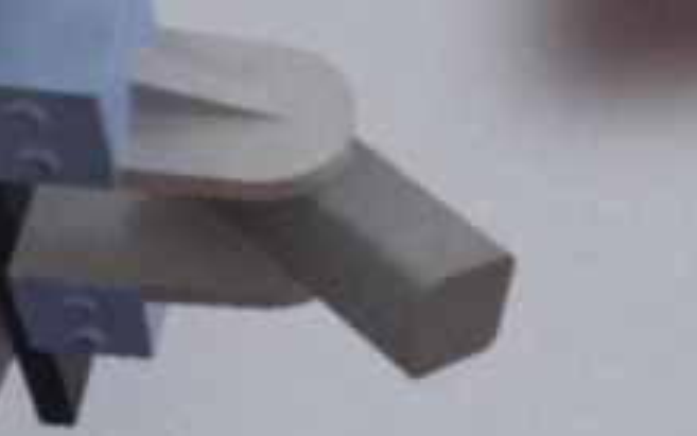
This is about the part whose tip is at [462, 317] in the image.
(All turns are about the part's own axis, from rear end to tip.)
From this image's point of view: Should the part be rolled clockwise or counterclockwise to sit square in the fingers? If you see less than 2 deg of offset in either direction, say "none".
counterclockwise

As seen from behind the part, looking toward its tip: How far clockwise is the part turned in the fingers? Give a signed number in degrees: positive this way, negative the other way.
-19.1

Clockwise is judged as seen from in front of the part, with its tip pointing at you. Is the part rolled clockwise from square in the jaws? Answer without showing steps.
yes

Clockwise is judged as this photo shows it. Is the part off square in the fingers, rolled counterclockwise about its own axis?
no
